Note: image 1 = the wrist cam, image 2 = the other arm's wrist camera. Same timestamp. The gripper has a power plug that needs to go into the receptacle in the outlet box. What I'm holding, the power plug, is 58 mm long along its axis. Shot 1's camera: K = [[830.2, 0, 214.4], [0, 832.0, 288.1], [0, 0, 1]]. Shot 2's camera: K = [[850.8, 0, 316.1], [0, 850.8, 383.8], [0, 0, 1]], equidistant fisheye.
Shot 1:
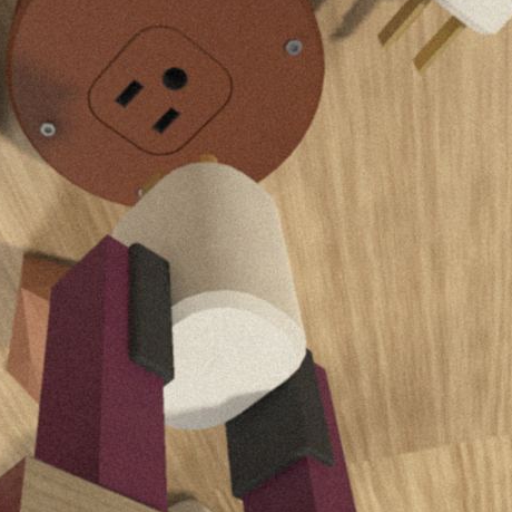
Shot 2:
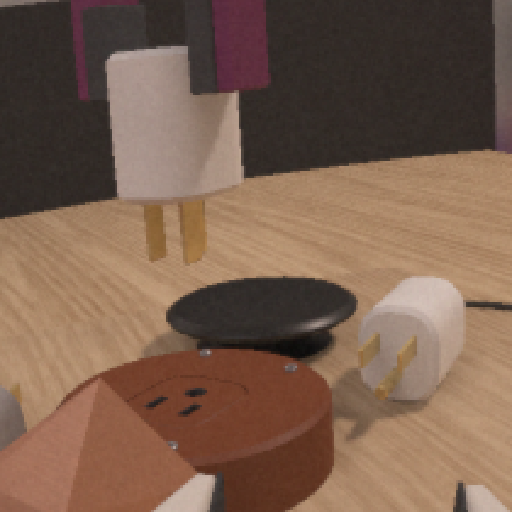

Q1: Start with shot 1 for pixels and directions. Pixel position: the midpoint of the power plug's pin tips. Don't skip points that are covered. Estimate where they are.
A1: (189, 178)

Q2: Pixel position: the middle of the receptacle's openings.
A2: (160, 94)

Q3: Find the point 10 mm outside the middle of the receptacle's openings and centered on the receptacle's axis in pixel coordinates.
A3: (161, 114)

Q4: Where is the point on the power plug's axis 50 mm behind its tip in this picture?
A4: (204, 339)

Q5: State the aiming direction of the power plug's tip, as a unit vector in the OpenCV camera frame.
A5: [-0.08, -0.68, 0.73]

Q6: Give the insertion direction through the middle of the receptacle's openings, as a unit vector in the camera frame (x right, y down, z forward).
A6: [-0.07, -0.69, 0.72]

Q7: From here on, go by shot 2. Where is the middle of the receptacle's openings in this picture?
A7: (183, 399)

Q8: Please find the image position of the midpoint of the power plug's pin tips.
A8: (187, 256)

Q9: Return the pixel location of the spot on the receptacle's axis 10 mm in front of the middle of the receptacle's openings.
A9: (179, 367)

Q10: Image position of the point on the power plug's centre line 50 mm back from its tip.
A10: (172, 77)

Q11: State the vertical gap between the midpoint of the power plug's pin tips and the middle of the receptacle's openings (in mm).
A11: 41.8 mm

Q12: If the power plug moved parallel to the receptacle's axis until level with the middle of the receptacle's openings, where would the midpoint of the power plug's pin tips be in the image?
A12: (201, 393)

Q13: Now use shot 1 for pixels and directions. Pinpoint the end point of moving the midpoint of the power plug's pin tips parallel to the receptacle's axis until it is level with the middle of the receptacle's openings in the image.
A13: (180, 84)

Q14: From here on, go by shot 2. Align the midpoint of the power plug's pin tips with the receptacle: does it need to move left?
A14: Yes

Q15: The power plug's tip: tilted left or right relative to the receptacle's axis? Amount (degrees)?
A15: 0°

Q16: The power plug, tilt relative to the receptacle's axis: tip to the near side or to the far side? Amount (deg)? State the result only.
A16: Near side, 1°

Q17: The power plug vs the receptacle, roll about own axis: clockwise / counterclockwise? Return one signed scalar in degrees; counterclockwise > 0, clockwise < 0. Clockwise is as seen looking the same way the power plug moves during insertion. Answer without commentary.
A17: 0

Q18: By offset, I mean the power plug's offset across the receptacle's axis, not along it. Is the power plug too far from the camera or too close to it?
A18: Too far from the camera, by 2.9 mm.

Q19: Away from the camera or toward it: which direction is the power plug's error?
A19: Away from the camera.

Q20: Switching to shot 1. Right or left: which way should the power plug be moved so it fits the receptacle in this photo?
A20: left

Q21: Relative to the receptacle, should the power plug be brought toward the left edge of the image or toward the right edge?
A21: It should be brought toward the left edge.
